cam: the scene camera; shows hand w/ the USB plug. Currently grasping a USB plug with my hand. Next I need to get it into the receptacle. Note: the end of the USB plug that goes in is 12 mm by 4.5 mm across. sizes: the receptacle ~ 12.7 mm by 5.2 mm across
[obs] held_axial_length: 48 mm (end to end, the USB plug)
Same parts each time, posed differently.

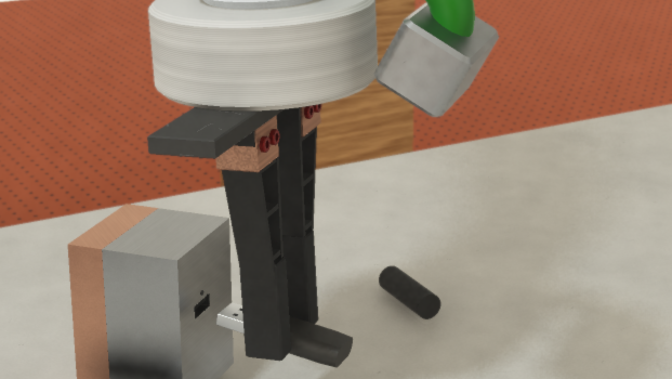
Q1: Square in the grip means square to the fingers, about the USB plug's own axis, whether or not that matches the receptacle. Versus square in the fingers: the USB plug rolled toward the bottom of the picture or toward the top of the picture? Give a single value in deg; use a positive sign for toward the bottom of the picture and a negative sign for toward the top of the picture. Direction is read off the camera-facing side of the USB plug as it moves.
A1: -2.5
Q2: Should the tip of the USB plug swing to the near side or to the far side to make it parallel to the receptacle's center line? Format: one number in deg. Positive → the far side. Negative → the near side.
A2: 2.4
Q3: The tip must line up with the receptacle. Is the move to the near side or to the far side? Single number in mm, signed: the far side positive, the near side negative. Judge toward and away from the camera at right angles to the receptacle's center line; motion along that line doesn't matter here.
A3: -0.6
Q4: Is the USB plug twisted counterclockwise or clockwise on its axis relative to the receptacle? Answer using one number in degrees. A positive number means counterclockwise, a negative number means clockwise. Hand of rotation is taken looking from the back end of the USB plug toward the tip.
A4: -2.7
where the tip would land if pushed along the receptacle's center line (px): [202, 309]
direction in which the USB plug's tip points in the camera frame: [-0.93, -0.26, 0.28]

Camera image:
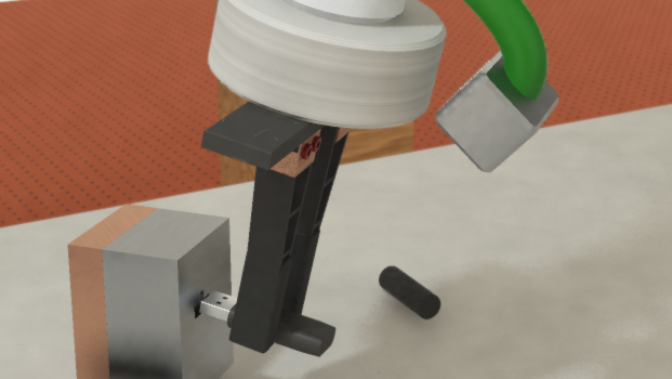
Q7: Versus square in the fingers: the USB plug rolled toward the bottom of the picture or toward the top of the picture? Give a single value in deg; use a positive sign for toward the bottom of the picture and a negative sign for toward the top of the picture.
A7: -3.5
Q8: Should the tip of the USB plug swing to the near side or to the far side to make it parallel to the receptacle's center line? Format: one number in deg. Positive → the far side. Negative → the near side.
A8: 3.9
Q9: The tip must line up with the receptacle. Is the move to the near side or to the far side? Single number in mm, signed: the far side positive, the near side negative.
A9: 1.1
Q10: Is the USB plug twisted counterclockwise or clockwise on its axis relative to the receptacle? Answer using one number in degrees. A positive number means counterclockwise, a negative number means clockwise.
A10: -3.6
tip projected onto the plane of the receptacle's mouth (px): [201, 300]
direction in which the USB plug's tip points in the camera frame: [-0.93, -0.28, 0.25]

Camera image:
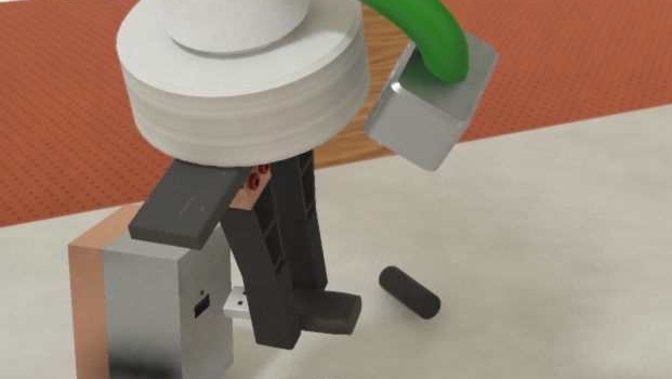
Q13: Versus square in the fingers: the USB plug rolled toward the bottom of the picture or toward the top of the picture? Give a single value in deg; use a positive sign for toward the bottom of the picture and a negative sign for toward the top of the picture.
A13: 0.0
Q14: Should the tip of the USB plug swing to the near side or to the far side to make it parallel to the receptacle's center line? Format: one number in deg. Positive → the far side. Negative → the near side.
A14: 0.8
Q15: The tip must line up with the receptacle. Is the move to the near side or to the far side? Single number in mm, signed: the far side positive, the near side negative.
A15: 3.1
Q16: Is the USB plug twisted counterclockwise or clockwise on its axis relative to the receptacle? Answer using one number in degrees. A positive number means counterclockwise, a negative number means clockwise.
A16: 20.1
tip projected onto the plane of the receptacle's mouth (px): [200, 296]
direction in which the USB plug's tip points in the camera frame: [-0.96, -0.08, 0.28]

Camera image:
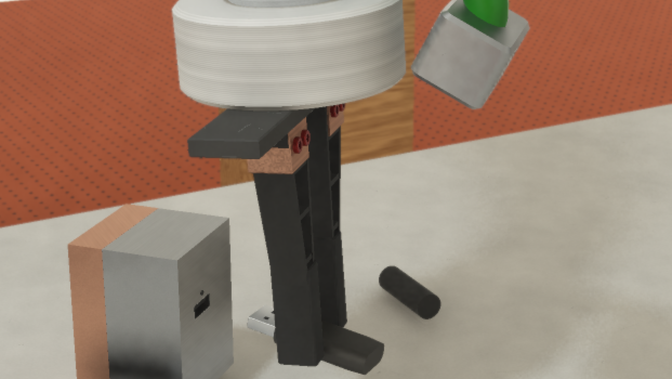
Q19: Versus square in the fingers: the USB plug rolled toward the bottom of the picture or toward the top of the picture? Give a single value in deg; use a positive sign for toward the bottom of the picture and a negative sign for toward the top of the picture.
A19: 1.4
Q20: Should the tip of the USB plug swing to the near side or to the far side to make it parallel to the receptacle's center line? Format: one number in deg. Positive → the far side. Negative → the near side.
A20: -3.2
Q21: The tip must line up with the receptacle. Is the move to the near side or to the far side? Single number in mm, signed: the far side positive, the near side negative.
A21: 2.5
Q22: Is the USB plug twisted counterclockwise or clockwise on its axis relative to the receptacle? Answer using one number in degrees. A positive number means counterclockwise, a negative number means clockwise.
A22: 0.2
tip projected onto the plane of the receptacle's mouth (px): [199, 307]
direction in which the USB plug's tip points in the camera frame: [-0.89, -0.27, 0.37]

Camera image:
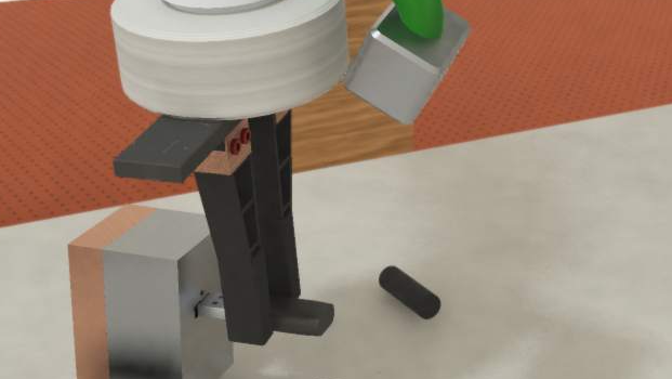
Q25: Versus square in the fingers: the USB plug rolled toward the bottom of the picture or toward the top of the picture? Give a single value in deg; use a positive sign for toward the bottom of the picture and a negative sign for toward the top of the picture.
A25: -7.1
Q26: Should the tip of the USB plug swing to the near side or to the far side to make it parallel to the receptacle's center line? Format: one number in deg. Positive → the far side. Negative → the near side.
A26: -0.7
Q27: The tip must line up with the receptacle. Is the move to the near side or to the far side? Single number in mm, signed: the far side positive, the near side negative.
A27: -1.3
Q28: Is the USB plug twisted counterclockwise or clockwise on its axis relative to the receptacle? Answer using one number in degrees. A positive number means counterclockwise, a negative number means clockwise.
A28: 1.5
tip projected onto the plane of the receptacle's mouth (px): [203, 303]
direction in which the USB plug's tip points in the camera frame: [-0.95, -0.09, 0.31]

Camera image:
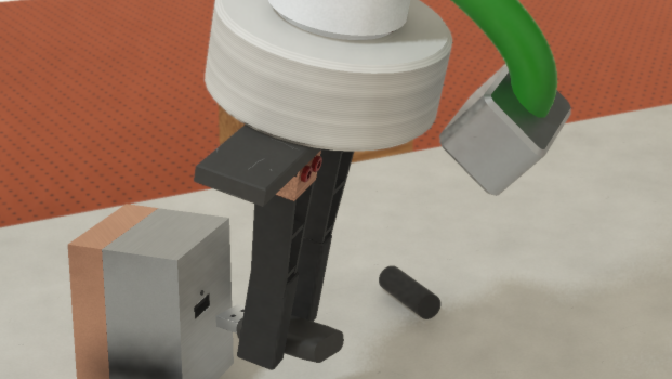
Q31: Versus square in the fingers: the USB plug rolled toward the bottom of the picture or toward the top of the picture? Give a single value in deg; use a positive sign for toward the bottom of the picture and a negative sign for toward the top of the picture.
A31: -4.2
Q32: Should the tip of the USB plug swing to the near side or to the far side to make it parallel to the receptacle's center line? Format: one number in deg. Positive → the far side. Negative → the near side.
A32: -17.6
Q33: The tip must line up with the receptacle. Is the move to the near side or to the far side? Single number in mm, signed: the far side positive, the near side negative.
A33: 1.5
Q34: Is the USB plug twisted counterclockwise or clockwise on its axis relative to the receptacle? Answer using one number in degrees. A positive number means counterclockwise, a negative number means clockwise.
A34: 1.5
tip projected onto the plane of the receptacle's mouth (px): [199, 311]
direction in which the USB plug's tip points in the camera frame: [-0.80, -0.16, 0.58]
